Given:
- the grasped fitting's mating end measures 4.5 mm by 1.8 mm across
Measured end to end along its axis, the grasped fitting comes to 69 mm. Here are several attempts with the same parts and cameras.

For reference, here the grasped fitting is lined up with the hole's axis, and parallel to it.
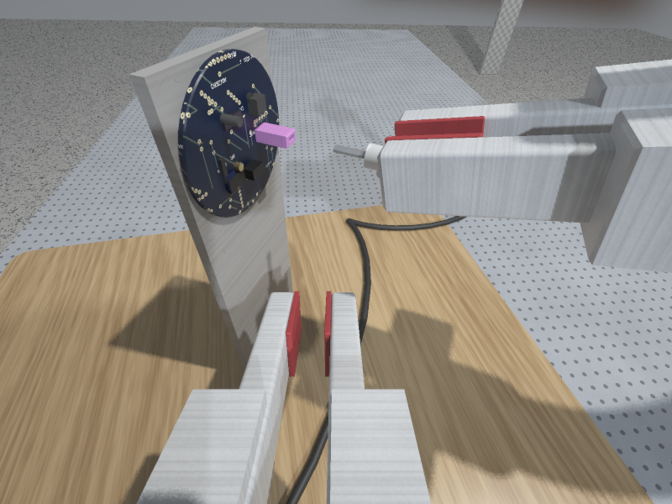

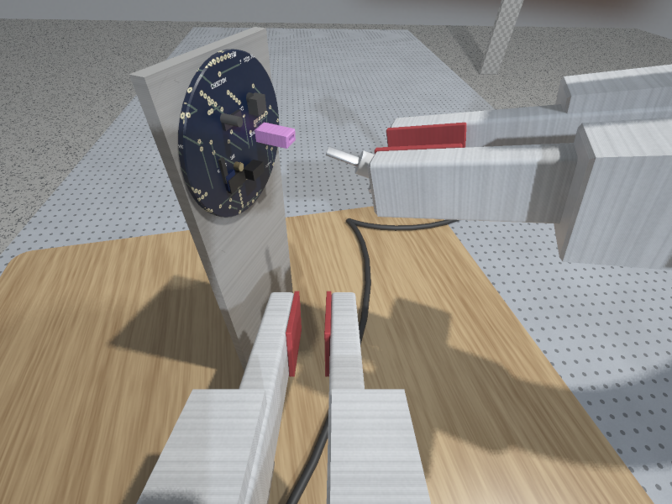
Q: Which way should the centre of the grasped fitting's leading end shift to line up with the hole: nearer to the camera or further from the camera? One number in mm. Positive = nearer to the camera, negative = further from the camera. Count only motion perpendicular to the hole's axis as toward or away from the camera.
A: -1.2
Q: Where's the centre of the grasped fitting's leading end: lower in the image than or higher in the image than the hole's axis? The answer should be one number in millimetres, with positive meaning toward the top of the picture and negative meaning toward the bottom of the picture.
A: -1.5
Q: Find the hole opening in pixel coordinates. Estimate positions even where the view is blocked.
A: [291, 138]
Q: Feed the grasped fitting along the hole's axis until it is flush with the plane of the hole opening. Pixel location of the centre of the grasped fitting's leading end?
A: [289, 142]

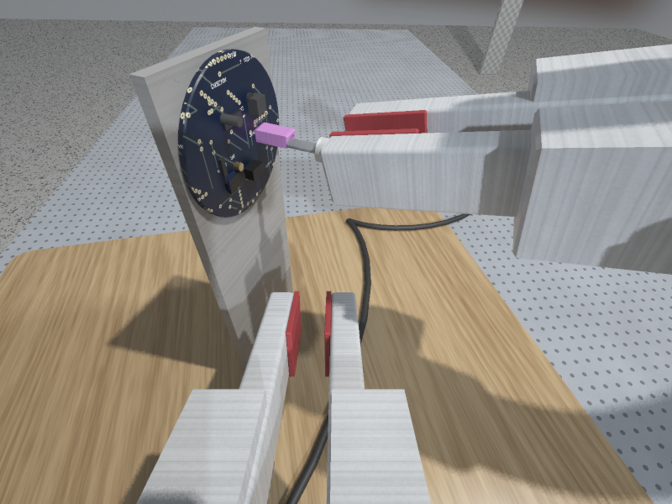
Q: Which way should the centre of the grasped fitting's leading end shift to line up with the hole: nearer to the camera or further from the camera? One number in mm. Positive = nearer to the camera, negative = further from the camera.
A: -2.5
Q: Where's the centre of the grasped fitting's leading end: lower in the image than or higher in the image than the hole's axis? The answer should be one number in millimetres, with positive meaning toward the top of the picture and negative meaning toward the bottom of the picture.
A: -1.7
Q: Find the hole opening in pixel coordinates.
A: [291, 138]
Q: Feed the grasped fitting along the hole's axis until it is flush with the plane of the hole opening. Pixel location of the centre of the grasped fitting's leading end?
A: [288, 142]

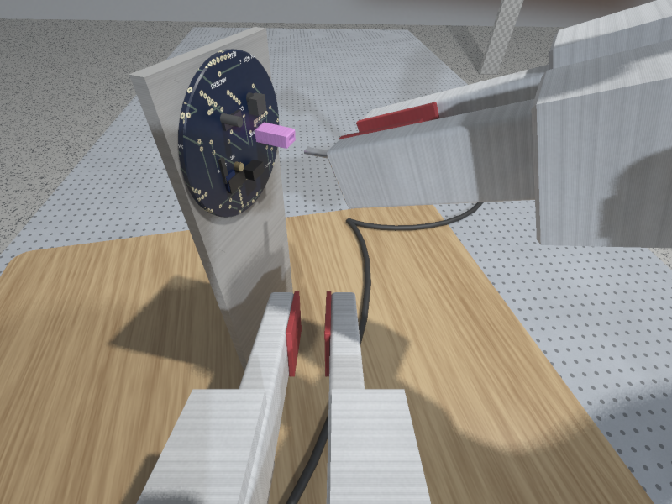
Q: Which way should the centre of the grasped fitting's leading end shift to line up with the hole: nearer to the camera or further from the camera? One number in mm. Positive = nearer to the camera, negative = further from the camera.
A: 2.1
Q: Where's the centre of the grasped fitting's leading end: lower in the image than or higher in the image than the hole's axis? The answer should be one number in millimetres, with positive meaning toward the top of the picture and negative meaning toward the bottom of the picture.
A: -3.3
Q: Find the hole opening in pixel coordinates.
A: [291, 138]
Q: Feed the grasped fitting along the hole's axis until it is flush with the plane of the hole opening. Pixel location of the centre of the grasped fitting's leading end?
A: [292, 147]

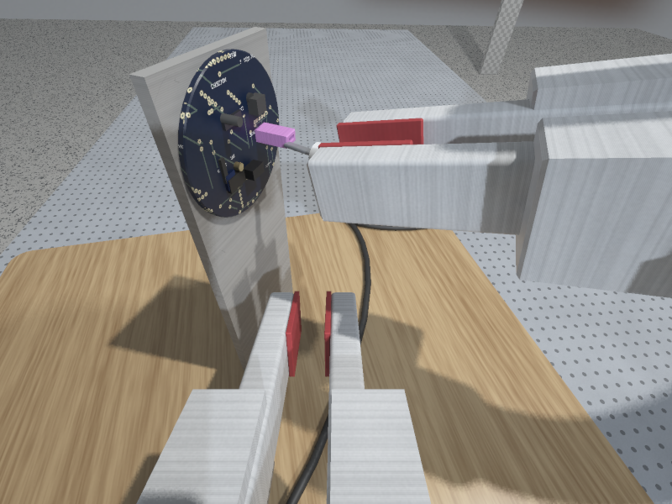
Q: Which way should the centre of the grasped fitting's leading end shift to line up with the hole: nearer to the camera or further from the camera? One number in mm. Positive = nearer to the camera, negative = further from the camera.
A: -4.4
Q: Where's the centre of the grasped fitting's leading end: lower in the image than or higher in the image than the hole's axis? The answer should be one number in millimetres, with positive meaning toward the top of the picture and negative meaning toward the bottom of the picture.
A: -2.5
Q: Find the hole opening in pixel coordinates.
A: [291, 138]
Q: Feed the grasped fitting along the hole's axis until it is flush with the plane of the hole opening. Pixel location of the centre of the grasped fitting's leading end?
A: [286, 144]

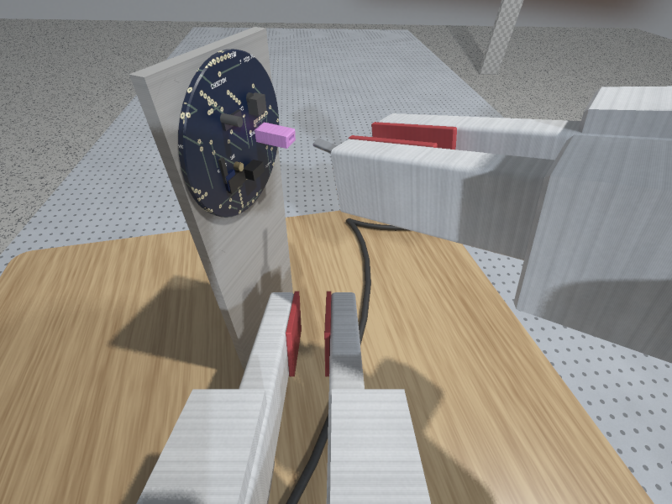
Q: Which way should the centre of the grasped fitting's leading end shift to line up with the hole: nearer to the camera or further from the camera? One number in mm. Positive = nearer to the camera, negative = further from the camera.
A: -1.1
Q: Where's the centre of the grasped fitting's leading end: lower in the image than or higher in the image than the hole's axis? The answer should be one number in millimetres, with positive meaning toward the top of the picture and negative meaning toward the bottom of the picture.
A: 0.8
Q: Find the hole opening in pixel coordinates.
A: [291, 138]
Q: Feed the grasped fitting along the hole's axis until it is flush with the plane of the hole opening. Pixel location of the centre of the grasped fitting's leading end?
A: [290, 136]

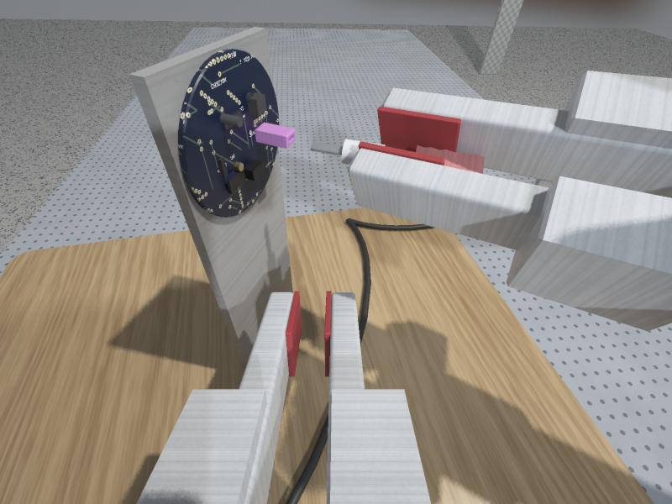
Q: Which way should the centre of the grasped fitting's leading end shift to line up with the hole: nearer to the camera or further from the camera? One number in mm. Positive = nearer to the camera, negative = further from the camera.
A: 0.7
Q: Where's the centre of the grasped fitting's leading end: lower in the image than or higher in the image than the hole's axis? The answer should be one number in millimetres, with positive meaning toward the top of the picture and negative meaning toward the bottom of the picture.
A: -1.1
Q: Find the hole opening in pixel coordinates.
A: [291, 138]
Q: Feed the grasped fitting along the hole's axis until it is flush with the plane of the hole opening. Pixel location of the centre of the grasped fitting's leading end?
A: [291, 141]

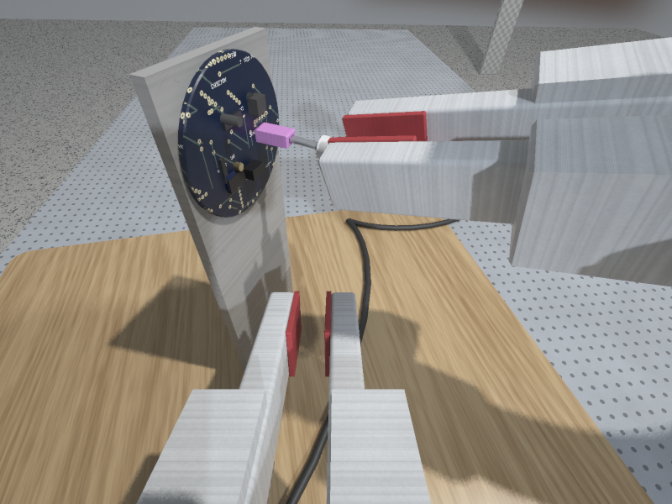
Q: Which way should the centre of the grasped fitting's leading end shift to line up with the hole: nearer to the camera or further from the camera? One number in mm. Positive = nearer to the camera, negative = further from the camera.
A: -0.1
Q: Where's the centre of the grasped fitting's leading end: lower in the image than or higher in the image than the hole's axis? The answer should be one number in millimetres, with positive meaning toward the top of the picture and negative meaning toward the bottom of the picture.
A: 0.1
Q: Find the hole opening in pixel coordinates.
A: [291, 138]
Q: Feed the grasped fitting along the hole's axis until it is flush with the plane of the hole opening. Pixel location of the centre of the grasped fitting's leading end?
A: [291, 138]
